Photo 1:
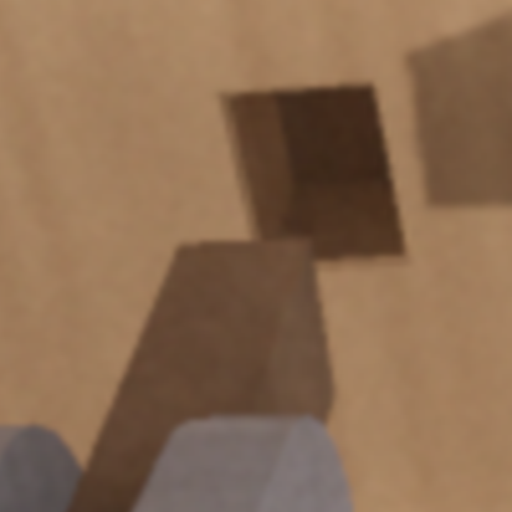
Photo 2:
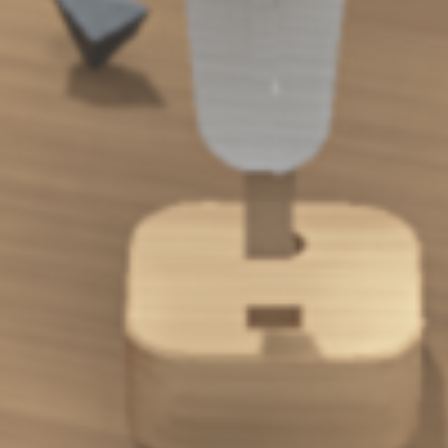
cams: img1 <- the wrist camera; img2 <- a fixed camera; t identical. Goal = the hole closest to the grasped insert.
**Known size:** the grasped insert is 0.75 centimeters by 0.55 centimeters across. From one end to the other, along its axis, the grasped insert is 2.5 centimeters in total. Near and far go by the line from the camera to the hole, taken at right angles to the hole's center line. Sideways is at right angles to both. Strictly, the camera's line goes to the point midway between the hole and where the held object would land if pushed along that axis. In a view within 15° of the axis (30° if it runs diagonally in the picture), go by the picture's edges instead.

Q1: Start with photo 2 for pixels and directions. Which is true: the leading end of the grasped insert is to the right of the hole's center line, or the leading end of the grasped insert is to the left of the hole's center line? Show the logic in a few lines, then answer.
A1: Tip at (268, 250), hole at (274, 316)
Gap along the axis ≈ 11.4 mm
Pushed straight in, it lands at (268, 313)
Its miss has a component of 6.3 px left
Scale that way ≈ 6.43 px/mm
Offset = 6.3 / 6.43 = 1.0 mm
Answer: left
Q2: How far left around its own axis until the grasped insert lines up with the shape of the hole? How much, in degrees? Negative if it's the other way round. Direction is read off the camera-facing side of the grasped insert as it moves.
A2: -3
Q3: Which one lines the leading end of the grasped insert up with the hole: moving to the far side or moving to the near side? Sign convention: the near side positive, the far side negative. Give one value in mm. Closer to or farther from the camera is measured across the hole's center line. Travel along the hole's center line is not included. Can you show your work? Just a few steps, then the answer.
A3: Photo 2: tip at (268, 250), hole at (274, 316)
Photo 1: tip at (258, 319), hole at (318, 179)
Let g be the gap along the axis, d the offset away from photo 2's camera, and s the offset to the right in photo 2
s ≈ -1.0 mm
In photo 2 it looks 10.2 mm out along the axis: 0.85 g + 0.53 d = 10.2
In photo 1 it looks -0.4 mm across the axis (right is positive): -0.88 d - 0.47 s = -0.4
Solving: g = 11.4 mm, d = 1.0 mm
Answer: 1.0
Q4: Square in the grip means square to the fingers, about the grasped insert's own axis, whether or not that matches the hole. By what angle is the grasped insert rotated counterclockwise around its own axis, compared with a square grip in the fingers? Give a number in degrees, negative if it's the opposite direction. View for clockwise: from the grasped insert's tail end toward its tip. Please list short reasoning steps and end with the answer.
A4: Across its tip, its midline runs from (244, 249) to (293, 251)
Square in the fingers, that would run from (244, 249) to (293, 251)
So it's rolled about 0°
Answer: 0
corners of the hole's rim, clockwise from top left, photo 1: (226, 97), (373, 86), (406, 258), (264, 268)
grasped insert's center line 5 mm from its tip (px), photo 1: (237, 377)
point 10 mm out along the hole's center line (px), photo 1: (281, 282)
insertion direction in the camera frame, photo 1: [-0.01, -0.56, 0.83]
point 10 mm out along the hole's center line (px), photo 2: (275, 261)
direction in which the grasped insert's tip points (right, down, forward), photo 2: [-0.08, 0.85, 0.52]
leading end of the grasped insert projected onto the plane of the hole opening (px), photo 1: (302, 200)
